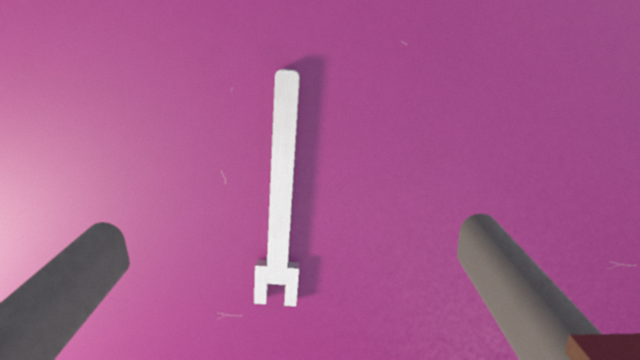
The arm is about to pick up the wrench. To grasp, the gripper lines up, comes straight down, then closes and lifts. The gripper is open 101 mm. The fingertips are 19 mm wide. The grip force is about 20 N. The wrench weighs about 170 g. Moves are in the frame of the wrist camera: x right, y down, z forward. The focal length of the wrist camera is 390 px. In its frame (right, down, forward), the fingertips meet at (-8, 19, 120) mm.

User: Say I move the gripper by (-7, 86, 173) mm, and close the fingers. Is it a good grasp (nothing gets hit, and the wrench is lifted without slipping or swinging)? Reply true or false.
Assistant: false
